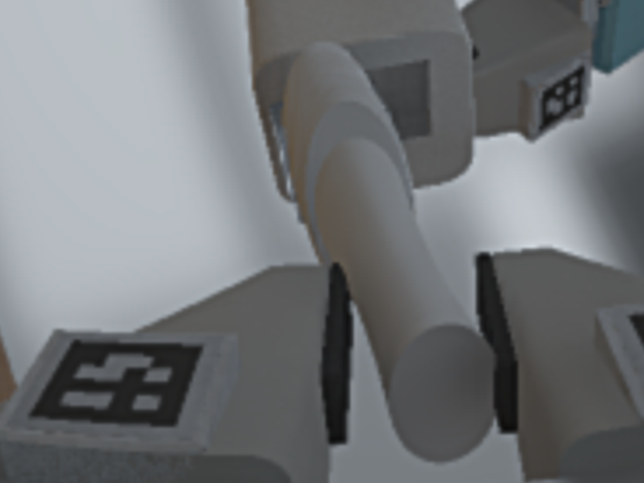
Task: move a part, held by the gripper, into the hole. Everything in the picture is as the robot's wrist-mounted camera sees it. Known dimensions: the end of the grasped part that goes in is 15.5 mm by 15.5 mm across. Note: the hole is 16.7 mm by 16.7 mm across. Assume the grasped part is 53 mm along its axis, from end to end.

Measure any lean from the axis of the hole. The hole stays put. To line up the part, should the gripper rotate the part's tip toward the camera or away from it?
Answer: Rotate the tip 12° toward the camera.

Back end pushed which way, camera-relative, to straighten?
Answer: Away from the camera.

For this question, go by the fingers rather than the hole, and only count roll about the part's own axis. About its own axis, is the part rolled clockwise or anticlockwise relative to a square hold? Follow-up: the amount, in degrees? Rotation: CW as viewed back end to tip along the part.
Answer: anticlockwise, 3 degrees

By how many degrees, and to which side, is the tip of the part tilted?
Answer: 8° to the left

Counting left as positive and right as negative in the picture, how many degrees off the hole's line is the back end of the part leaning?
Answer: -8°

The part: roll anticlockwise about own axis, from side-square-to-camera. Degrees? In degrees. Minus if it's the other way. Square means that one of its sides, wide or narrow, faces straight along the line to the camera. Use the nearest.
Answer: -10
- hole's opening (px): [375, 110]
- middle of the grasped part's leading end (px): [328, 132]
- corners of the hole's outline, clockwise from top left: [313, 80], [427, 61], [431, 136], [326, 154]
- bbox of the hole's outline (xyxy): [313, 61, 431, 154]
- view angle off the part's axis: 36 degrees
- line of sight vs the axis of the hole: 47 degrees
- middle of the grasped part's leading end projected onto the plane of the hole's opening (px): [325, 119]
